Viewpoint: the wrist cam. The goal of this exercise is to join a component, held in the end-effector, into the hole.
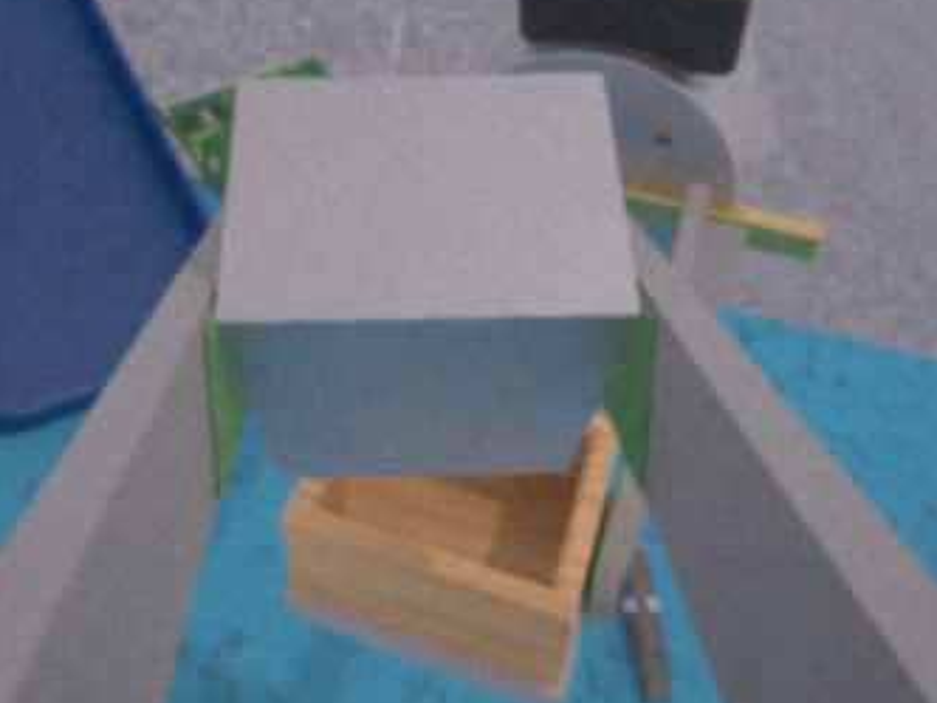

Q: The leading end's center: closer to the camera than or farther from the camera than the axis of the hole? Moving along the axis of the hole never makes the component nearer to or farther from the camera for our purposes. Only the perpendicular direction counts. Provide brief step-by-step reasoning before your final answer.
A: Leading end at (420, 376), hole at (459, 467)
Gap along the axis ≈ 31.1 mm
Pushed straight in, it lands at (420, 492)
Its miss has a component of 26.5 px closer to the camera
Scale that way ≈ 5.39 px/mm
Offset = 26.5 / 5.39 = 4.9 mm
Answer: Closer
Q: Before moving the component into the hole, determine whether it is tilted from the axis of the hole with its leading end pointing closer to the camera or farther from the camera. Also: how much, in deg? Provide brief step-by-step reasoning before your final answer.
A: Leading end at (420, 376)
50 mm back along its center line: (424, 188)
If it were straight, that would be at (423, 93)
The difference has a component of 81.8 px closer to the camera
At about 6.13 px/mm, that's 81.8 / 6.13 = 13.3 mm
Its back end leans asin(13.3 / 50) = 15° that way, so its leading end points farther from the camera
Answer: Farther, 15°
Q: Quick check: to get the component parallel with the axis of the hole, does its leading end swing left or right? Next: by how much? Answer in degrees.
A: Right, 1°
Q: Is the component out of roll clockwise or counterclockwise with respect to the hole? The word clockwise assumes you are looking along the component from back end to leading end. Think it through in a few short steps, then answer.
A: Across its leading end, its midline runs from (284, 379) to (556, 374)
Matched to the hole, that would run from (296, 333) to (552, 422)
So it's rolled about 21° counterclockwise
Answer: Counterclockwise
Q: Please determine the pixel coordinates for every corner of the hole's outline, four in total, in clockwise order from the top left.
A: (381, 369), (593, 433), (552, 586), (315, 504)
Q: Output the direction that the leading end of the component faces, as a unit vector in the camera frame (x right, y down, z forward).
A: [0.00, 0.53, 0.85]
